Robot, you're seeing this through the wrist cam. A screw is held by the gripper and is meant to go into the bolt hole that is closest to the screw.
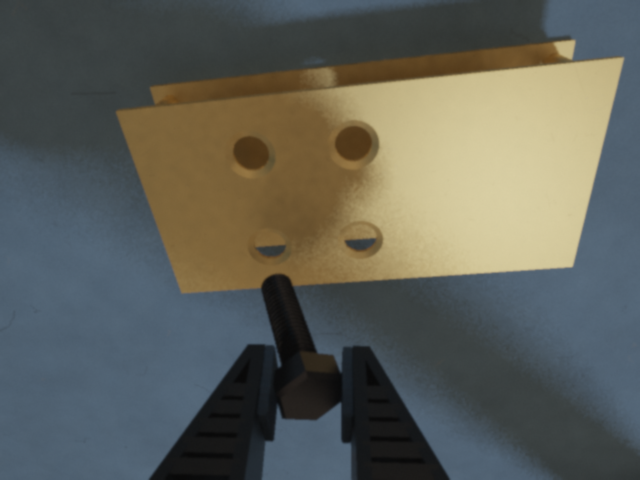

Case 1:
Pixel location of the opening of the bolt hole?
[269, 247]
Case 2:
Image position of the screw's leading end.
[276, 285]
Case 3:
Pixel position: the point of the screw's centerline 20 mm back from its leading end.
[289, 328]
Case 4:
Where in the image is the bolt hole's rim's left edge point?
[253, 244]
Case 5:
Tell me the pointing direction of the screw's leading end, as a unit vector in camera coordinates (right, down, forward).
[-0.27, -0.50, 0.82]
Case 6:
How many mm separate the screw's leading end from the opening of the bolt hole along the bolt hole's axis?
10.8 mm
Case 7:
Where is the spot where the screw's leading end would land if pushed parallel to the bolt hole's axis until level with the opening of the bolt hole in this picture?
[279, 264]
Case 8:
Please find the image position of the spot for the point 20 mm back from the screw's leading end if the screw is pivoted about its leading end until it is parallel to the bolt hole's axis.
[267, 331]
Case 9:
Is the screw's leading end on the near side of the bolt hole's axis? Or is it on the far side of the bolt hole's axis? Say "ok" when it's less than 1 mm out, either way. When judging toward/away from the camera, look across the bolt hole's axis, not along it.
far side
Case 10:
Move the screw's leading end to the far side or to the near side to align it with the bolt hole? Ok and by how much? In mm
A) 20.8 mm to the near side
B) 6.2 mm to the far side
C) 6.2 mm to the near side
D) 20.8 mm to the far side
C
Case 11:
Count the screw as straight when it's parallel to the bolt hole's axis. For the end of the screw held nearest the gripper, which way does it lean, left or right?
right
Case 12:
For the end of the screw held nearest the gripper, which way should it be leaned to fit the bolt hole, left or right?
left
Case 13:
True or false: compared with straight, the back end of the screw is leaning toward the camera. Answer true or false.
true
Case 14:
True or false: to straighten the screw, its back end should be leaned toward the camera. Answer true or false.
false
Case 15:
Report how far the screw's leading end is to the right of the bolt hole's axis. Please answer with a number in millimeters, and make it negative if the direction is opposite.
4.4
